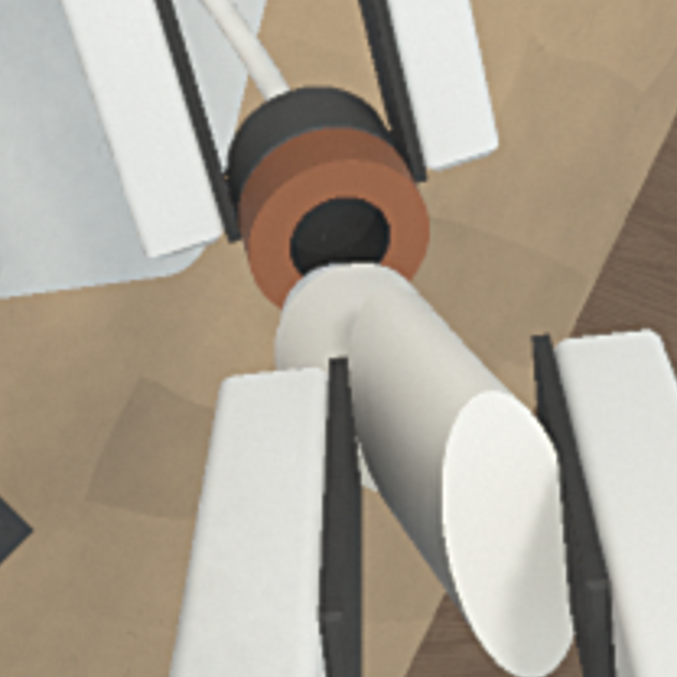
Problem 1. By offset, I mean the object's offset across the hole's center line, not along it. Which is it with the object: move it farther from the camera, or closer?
Move it farther from the camera, 5.8 mm.
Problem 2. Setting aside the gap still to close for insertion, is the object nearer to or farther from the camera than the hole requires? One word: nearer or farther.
nearer
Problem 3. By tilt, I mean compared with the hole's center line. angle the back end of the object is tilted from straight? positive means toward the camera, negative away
+9°
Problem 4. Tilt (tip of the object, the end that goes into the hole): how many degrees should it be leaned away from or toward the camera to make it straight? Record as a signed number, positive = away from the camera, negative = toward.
-9°
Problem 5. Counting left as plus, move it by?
-4.3 mm
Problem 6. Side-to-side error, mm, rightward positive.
-4.3 mm
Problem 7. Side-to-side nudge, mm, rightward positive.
4.3 mm
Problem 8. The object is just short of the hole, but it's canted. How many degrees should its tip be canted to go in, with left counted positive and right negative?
-10°
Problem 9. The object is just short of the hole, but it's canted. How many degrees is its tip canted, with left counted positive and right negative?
+10°
